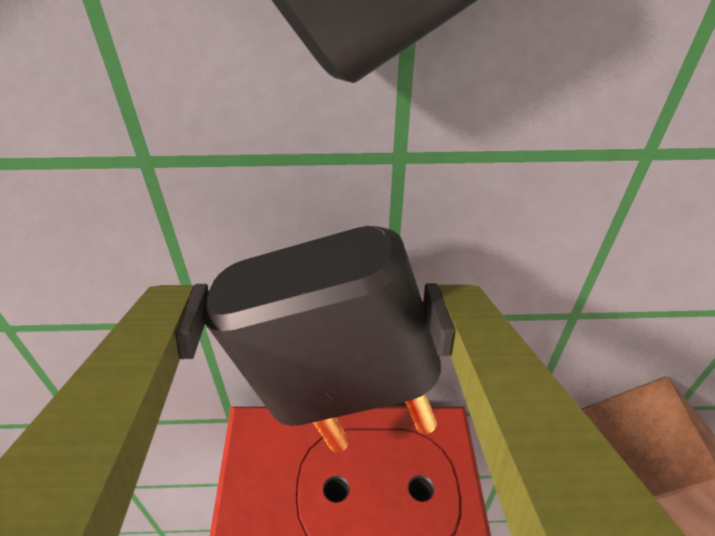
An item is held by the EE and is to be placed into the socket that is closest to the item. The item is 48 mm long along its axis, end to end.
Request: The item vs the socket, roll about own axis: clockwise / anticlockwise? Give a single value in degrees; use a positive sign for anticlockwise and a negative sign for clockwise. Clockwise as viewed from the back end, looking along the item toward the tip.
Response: 1
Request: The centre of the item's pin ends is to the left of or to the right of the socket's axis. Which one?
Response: Left
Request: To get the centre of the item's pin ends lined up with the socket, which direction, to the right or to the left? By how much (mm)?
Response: Right, 1 mm
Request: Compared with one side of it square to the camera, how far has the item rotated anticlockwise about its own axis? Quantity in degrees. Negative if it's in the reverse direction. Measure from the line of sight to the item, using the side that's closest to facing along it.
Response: -19
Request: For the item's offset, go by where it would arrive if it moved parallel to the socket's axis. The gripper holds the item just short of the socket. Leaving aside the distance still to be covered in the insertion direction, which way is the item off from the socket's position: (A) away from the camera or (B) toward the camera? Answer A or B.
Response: A
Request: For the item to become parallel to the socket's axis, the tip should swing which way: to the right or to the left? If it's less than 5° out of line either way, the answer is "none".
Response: Left
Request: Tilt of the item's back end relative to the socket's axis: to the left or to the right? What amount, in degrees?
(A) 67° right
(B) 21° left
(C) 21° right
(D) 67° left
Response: B
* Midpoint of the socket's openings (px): (378, 488)
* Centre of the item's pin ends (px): (382, 434)
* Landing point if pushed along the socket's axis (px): (377, 465)
